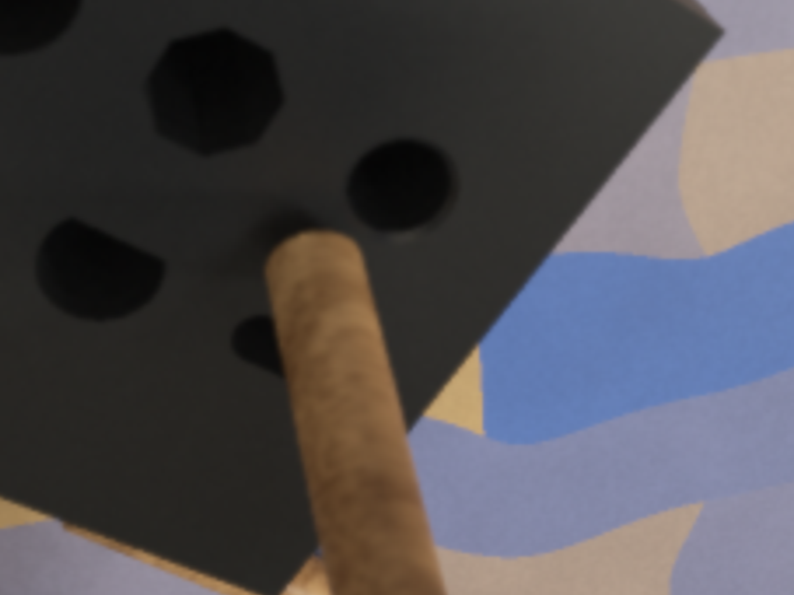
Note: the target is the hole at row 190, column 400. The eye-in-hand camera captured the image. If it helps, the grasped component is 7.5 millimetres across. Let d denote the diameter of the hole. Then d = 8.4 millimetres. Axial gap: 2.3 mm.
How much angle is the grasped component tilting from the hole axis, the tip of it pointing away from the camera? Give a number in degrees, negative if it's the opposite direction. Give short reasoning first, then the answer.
If it were straight, the grasped component would be seen about 32° from end-on
It's seen about 48° from end-on
Its rear end leans 48 - 32 = 16° away from the camera, so its tip points toward the camera
So: -16
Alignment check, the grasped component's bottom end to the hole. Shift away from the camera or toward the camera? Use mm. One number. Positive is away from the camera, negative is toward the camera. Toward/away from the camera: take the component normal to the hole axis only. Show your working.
Tip at [312, 258], hole at [400, 190]
Gap along the axis ≈ 2.3 mm
Pushed straight in, it lands at [308, 244]
Its miss has a component of 21.7 px away from the camera
Scale that way ≈ 10.88 px/mm
Offset = 21.7 / 10.88 = 2.0 mm
So: -2.0
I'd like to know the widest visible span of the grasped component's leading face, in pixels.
77 px
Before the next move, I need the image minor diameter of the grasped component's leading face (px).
51 px
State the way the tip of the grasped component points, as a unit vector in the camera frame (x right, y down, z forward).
[-0.18, -0.73, 0.66]
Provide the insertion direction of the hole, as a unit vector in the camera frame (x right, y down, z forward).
[-0.16, -0.52, 0.84]
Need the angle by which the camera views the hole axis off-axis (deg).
31°
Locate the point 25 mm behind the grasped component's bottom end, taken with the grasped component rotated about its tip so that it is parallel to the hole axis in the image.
[366, 460]
